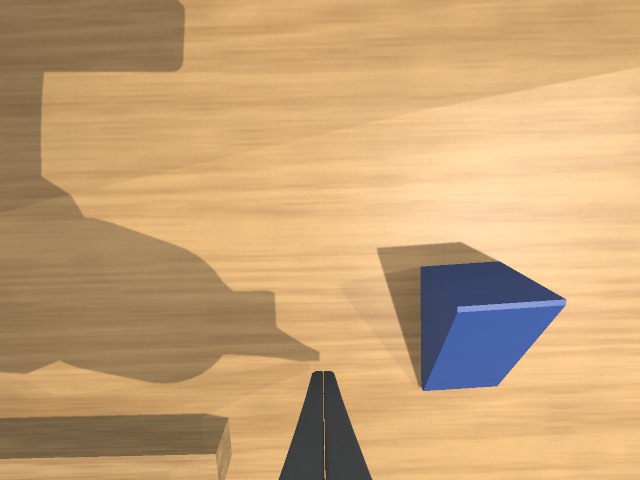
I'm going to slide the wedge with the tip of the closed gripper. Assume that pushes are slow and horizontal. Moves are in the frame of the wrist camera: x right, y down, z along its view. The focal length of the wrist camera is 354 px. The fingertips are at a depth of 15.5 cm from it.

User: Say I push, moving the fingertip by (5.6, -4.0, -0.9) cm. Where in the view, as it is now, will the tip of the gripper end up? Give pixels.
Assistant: (460, 287)

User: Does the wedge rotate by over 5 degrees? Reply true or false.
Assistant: true

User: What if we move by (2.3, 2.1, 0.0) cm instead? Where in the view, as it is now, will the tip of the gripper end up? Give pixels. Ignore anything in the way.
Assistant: (376, 424)
